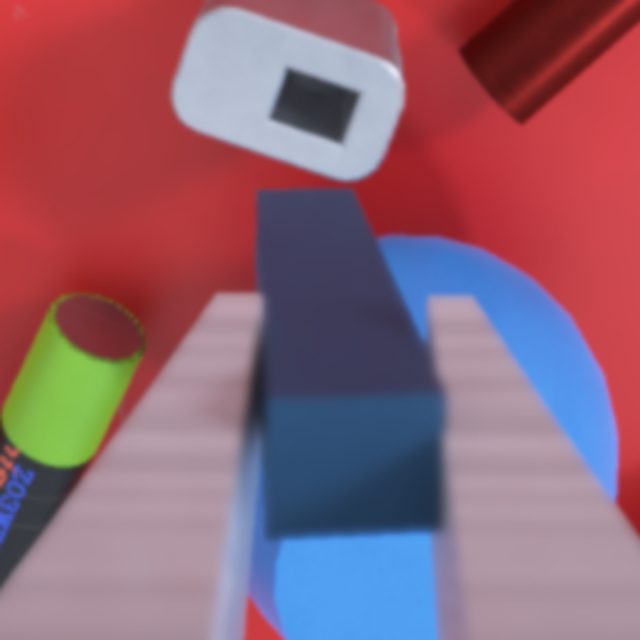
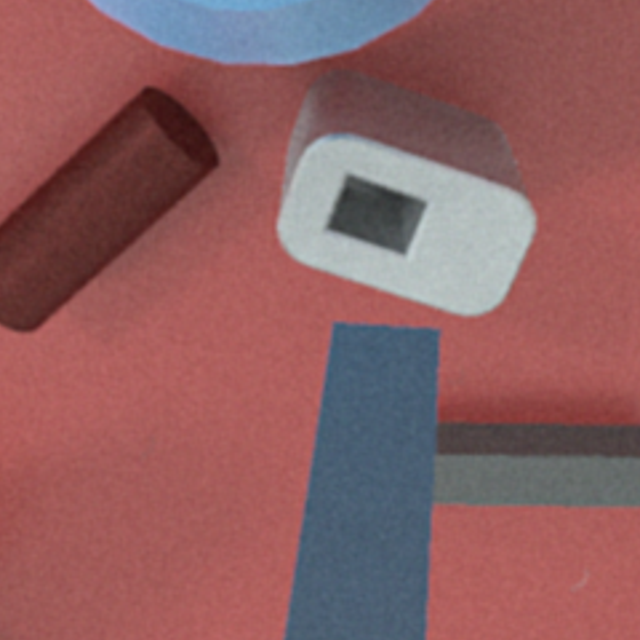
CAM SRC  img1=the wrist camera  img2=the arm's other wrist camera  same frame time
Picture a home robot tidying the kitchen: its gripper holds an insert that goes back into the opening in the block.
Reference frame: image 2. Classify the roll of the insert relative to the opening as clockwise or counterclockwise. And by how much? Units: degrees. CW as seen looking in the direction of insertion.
Counterclockwise, 19°

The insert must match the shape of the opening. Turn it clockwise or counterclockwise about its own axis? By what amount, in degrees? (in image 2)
Clockwise, 19°

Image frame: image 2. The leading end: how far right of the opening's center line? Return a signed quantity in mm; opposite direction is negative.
0.0

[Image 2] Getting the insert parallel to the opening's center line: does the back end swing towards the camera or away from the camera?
Towards

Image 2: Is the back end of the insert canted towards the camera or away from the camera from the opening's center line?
Away

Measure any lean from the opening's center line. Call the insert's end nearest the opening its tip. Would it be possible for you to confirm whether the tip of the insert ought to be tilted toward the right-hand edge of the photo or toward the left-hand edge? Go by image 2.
It ought to be tilted toward the left-hand edge.

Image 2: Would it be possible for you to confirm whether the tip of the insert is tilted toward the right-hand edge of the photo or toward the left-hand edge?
It is tilted toward the right-hand edge.

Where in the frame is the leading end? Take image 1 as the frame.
(304, 224)

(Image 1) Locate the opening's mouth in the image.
(314, 108)

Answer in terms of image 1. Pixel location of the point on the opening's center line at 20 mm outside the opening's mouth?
(309, 162)

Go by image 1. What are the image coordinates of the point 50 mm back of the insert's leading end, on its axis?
(337, 374)

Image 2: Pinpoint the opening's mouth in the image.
(377, 217)

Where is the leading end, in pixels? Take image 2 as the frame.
(385, 353)

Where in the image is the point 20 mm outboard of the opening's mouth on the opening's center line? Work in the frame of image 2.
(381, 281)

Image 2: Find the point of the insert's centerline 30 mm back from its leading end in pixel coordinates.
(363, 584)

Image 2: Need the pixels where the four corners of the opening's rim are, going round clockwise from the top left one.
(347, 176), (428, 204), (406, 257), (326, 231)

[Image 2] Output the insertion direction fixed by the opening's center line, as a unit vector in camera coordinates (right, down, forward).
[0.00, -0.39, 0.92]

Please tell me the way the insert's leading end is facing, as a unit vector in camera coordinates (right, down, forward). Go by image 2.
[0.09, -0.59, 0.80]

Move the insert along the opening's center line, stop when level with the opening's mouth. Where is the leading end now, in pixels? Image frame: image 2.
(377, 217)

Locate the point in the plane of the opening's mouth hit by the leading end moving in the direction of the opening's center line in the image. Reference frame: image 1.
(314, 108)

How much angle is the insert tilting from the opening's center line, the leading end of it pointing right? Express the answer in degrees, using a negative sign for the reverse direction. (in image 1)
-4

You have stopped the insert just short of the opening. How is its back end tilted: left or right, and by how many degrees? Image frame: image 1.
Right, 4°

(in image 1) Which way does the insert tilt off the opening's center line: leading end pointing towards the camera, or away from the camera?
Away

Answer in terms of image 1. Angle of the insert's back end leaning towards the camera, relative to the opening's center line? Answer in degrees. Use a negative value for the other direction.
14
